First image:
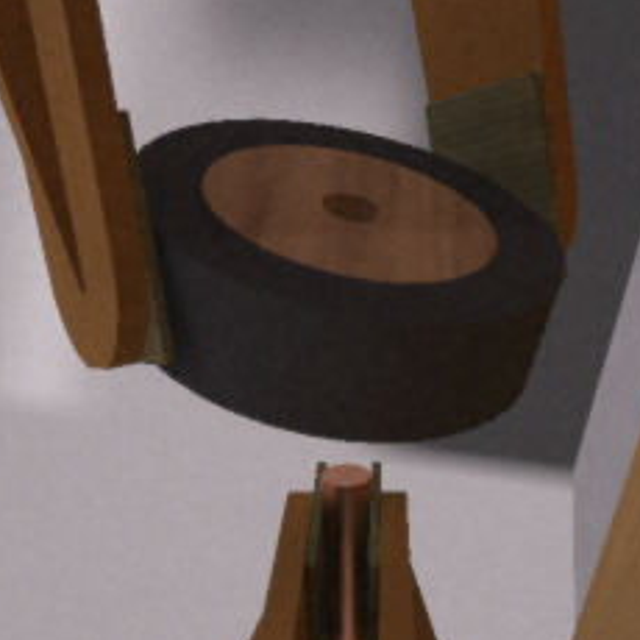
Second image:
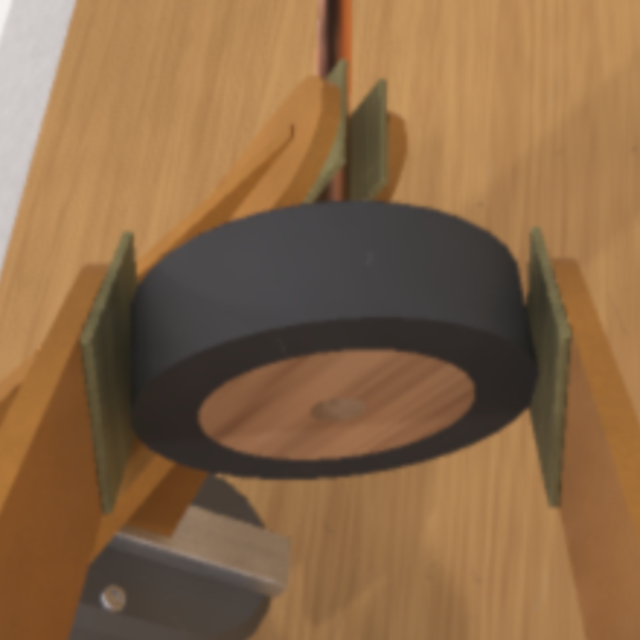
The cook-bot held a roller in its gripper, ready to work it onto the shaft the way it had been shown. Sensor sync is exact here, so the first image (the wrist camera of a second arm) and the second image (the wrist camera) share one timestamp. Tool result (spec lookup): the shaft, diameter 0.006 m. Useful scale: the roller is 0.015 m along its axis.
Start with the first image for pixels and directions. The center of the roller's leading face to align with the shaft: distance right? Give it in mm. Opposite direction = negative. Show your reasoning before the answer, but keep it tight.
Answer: Leading end at (326, 321), shaft at (346, 474)
Gap along the axis ≈ 18.1 mm
Pushed straight on, it lands at (329, 459)
Its miss has a component of 16.3 px left
Scale that way ≈ 8.2 px/mm
Offset = 16.3 / 8.2 = 2.0 mm
=> 2.0
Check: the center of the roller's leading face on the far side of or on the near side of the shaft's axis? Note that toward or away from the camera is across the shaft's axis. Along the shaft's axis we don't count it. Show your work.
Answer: The first image: leading end at (326, 321), shaft at (346, 474)
The second image: leading end at (328, 299), shaft at (328, 226)
Let g be the gap along the axis, d the offset away from the first image's camera, and s the offset to the right in the first image
s ≈ -2.0 mm
In the first image it looks 18.0 mm out along the axis: 0.89 g + 0.46 d = 18.0
In the second image it looks 9.3 mm out along the axis: 0.7 g - 0.64 d + 0.32 s = 9.3
Solving: g = 18.0 mm, d = 4.2 mm
=> Far side
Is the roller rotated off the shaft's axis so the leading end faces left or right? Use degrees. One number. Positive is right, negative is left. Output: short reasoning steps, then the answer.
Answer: Leading end at (326, 321)
10 mm back along its center line: (343, 245)
If it were straight, that would be at (324, 238)
The difference has a component of 18.8 px right
At about 8.82 px/mm, that's 18.8 / 8.82 = 2.1 mm
Its back end leans asin(2.1 / 10) = 12° that way, so its leading end points left
=> -12
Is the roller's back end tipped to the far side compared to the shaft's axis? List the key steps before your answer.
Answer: If it were straight, the roller would be seen about 71° from end-on
It's seen about 61° from end-on
Its back end leans 71 - 61 = 10° to the near side, so its leading end points to the far side
=> No
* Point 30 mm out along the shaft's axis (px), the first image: (342, 231)
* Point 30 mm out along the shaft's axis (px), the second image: (323, 399)
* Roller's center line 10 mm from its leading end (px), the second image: (334, 372)
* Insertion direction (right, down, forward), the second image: [-0.01, -0.65, 0.76]
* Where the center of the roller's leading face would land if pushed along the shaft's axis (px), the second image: (330, 201)
